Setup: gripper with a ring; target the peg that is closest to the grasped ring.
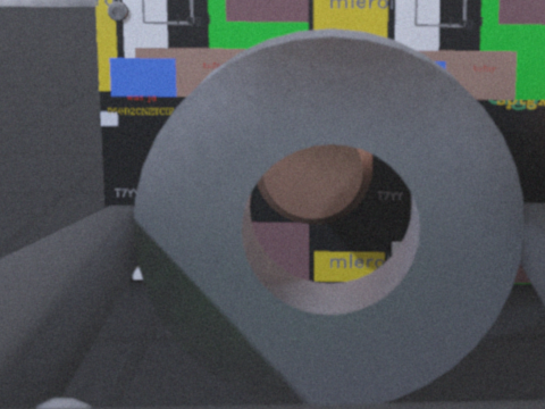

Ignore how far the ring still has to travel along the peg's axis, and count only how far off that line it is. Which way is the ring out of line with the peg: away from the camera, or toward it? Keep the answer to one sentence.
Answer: It is out of line toward the camera.
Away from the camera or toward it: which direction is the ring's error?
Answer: Toward the camera.
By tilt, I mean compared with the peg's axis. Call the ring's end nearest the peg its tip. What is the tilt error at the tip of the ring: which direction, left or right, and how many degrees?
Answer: Left, 3°
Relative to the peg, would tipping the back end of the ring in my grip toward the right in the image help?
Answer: No
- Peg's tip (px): (312,170)
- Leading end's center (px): (331,206)
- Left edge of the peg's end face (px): (263,159)
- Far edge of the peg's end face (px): (302,217)
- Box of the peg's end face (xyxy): [263, 121, 362, 218]
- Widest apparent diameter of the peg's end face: 100 px
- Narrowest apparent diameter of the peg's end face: 96 px
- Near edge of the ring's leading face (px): (370,33)
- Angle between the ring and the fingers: 0°
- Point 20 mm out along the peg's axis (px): (304,200)
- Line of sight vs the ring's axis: 18°
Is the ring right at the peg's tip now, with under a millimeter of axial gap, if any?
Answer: No
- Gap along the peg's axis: 31 mm
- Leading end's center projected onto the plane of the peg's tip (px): (339,157)
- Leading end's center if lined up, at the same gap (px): (298,222)
